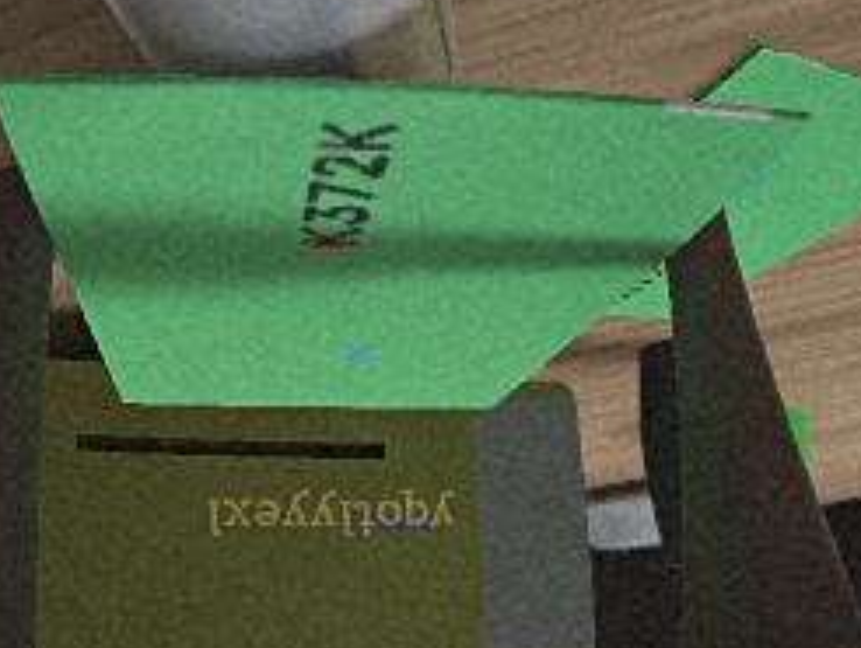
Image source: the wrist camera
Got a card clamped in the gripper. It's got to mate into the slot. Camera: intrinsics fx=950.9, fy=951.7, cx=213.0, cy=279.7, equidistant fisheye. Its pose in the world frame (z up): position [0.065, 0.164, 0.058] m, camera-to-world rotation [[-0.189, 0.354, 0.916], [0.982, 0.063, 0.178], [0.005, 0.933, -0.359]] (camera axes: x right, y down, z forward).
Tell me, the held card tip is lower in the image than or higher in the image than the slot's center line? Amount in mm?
Higher, 0.2 mm
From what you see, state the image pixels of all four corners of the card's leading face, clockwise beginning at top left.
[133, 397], [482, 401], [482, 407], [133, 403]
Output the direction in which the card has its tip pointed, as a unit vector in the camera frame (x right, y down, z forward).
[0.01, 0.34, 0.94]
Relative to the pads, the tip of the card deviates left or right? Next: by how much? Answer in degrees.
0°
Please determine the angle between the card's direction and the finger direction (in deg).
90°
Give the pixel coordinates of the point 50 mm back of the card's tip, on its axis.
[358, 288]
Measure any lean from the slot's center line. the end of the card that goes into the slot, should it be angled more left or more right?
left
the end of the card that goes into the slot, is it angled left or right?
right
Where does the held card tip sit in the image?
[310, 404]
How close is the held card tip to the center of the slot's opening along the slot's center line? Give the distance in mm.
33.4 mm
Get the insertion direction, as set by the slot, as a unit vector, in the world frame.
[1.00, 0.00, 0.00]
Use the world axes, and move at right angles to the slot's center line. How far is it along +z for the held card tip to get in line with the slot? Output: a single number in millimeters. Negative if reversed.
0.2
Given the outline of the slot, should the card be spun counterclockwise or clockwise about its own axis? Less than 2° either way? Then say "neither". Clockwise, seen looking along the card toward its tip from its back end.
neither
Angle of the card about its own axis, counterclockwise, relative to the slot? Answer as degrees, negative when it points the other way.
-1
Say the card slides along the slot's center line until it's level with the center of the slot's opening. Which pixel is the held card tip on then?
[257, 447]
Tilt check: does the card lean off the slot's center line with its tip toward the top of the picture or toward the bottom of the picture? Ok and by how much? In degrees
Up, 1°
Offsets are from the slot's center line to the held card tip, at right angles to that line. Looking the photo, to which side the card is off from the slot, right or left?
Right
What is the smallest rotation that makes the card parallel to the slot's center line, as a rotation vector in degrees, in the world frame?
[0, -1, -11]
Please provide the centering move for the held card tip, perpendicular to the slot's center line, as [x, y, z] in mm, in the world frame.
[0.0, -3.8, 0.2]
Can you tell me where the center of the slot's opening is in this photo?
[236, 448]
